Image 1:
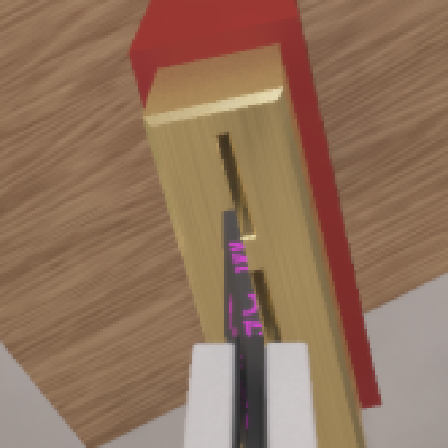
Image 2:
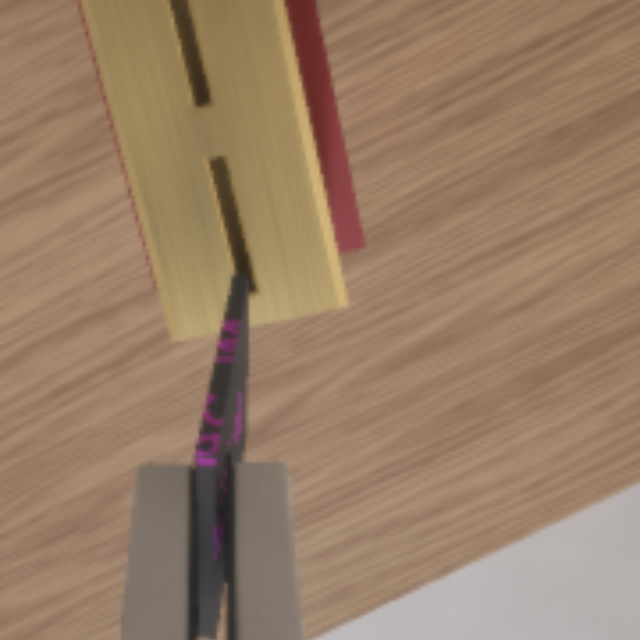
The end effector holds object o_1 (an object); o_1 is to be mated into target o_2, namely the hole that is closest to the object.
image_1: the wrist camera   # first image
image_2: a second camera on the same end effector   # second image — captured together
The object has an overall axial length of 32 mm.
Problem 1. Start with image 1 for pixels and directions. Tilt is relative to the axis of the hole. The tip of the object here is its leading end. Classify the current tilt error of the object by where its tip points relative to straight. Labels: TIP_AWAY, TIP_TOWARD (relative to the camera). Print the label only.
TIP_AWAY
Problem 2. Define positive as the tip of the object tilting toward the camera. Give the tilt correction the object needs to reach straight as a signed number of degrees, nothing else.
2
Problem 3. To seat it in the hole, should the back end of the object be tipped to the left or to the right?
left
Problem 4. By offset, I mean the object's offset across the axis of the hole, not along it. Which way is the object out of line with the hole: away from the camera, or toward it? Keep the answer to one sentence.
It is out of line toward the camera.
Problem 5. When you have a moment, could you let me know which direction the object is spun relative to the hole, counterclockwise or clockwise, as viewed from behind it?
Clockwise
